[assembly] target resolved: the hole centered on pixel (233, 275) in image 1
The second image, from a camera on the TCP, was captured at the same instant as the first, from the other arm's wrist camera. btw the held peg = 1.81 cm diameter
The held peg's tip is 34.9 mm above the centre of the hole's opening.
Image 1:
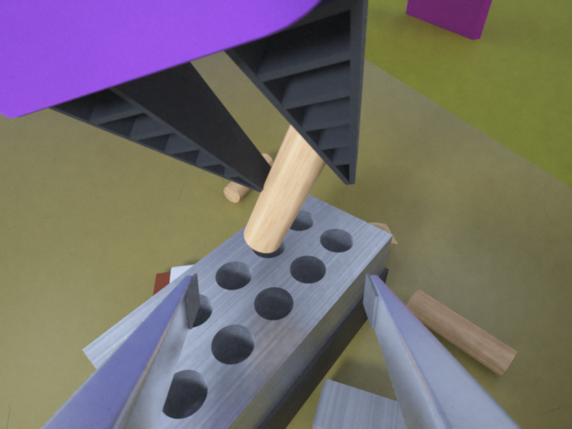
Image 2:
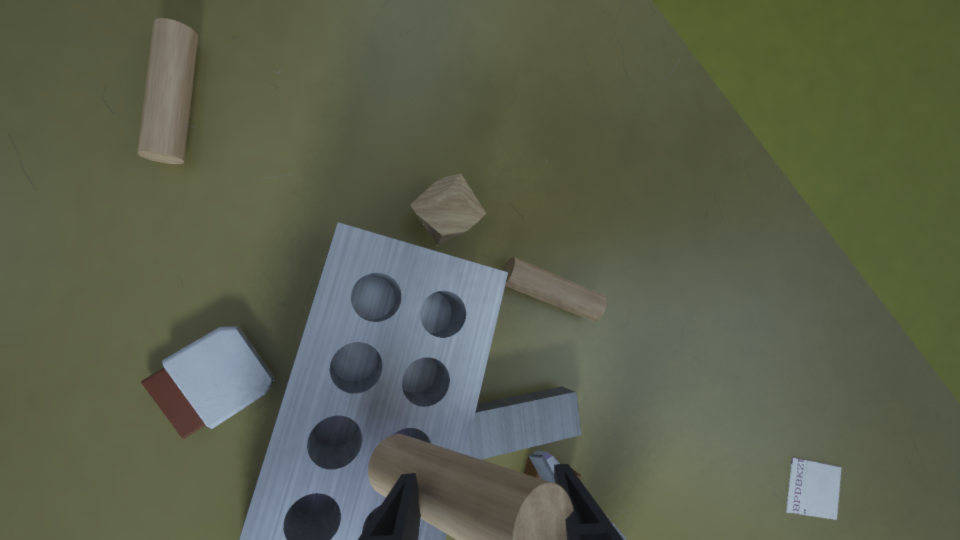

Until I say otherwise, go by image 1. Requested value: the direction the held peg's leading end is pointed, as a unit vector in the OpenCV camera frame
[-0.35, 0.65, 0.67]
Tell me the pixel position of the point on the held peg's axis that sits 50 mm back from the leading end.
(302, 156)
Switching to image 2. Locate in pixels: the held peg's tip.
(394, 464)
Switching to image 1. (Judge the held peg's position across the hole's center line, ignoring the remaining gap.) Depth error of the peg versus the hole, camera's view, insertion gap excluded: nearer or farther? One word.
nearer
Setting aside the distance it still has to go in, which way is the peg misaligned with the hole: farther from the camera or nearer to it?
Nearer
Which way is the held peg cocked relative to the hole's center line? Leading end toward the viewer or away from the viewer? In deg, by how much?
Away, 8°
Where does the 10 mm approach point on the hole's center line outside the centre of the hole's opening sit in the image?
(231, 262)
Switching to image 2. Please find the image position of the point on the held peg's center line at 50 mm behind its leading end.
(495, 509)
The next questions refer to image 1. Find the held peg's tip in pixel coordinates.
(262, 237)
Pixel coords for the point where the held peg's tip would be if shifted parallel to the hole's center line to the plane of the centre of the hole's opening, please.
(265, 284)
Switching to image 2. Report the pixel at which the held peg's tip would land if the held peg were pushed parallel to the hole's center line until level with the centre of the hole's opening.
(385, 432)
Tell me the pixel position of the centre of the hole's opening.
(335, 442)
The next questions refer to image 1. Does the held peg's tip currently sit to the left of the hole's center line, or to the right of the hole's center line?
Right
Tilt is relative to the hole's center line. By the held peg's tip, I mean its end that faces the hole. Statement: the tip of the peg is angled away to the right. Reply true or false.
false
